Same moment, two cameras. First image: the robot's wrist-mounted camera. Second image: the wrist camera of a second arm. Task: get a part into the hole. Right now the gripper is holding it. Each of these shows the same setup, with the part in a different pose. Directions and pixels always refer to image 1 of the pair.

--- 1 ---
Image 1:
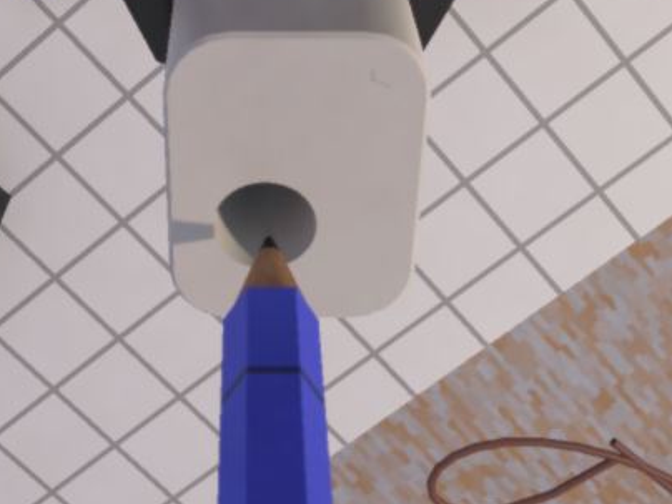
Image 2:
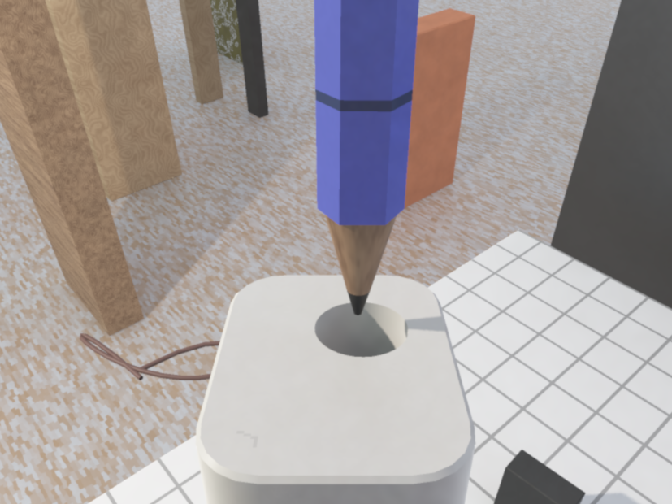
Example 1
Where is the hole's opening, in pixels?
[264, 226]

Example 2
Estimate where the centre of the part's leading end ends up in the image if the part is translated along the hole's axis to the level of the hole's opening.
[268, 230]

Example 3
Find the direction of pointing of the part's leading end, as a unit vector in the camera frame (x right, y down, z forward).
[0.00, -0.53, 0.85]

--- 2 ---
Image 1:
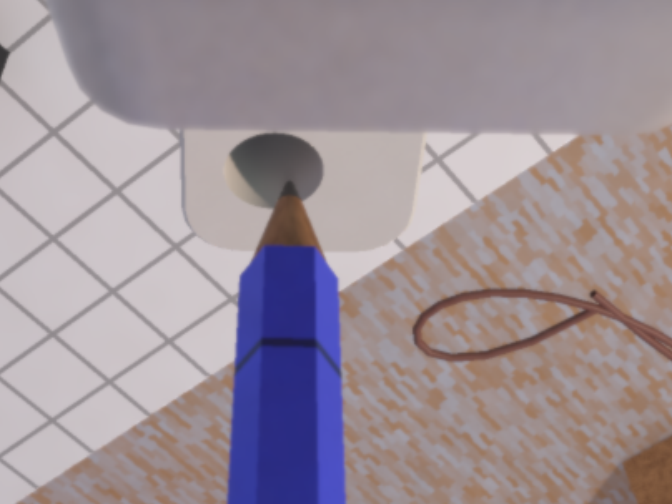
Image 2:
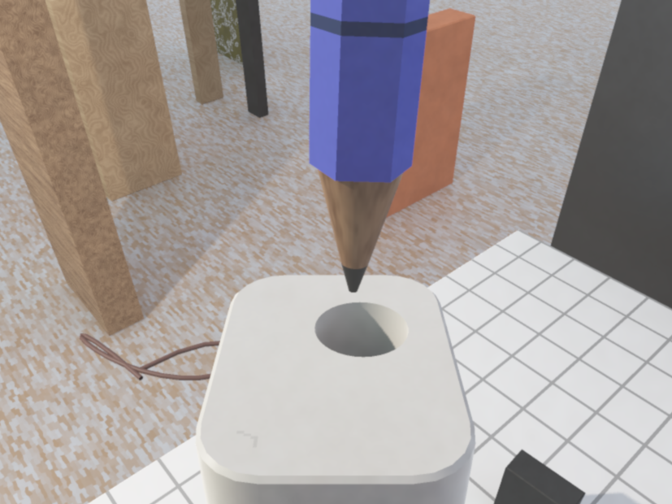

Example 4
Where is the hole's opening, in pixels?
[273, 171]

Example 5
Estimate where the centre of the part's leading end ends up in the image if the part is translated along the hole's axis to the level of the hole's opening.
[287, 129]

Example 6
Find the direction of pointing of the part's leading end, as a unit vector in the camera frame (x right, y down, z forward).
[0.03, -0.64, 0.77]

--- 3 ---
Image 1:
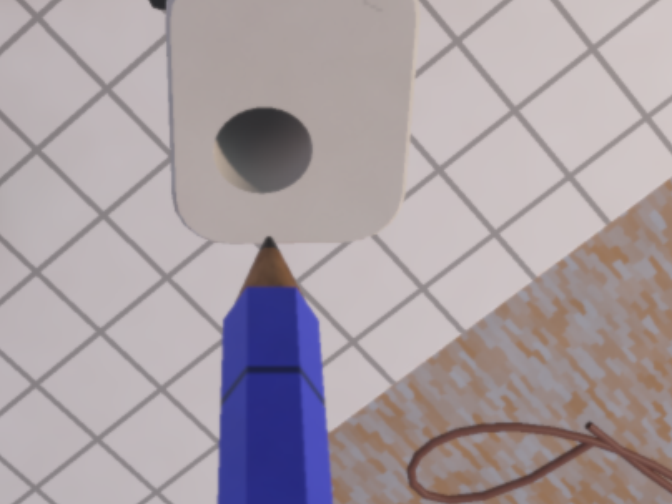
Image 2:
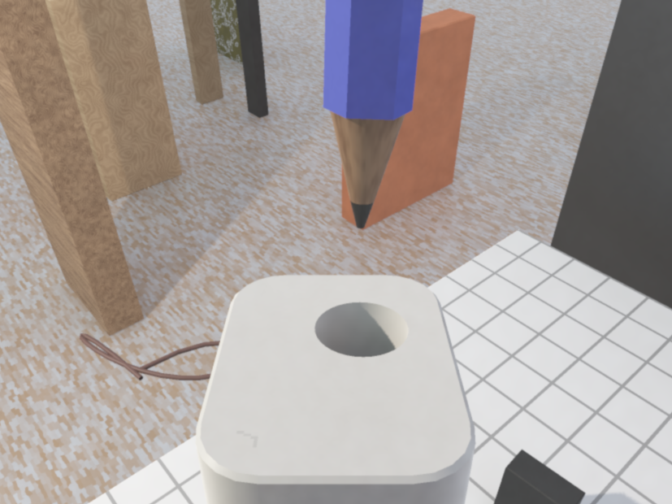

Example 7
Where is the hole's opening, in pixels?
[263, 151]

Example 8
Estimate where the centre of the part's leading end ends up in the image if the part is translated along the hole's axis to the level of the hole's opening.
[264, 185]

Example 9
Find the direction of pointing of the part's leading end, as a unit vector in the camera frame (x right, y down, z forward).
[0.00, -0.53, 0.85]

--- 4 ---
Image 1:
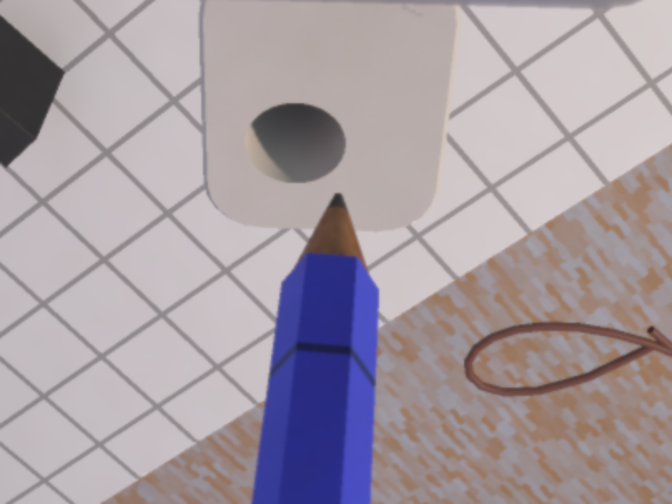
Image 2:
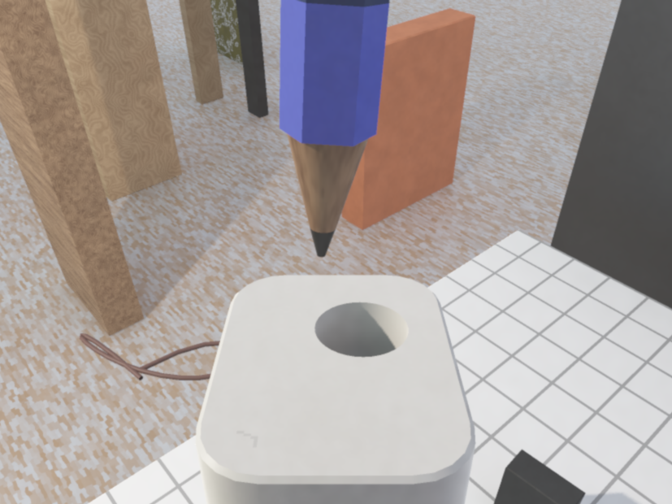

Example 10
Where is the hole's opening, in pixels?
[295, 144]

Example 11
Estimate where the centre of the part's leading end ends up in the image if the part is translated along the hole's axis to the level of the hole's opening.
[337, 134]

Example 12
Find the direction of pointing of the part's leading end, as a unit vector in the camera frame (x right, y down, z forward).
[0.12, -0.62, 0.78]
